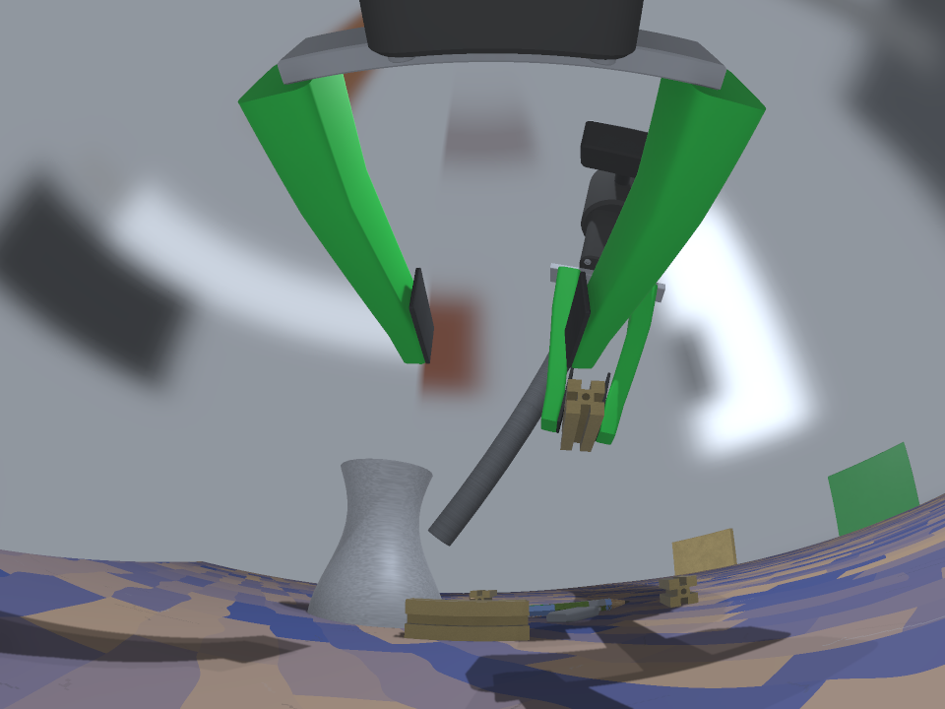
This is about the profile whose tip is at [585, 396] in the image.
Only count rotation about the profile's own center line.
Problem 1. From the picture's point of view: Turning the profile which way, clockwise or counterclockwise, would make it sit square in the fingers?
Clockwise

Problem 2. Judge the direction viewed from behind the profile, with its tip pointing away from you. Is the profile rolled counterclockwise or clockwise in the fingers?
Clockwise

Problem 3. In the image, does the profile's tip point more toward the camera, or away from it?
Toward

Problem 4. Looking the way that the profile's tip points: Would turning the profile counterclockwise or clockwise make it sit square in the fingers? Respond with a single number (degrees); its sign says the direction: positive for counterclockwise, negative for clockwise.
10
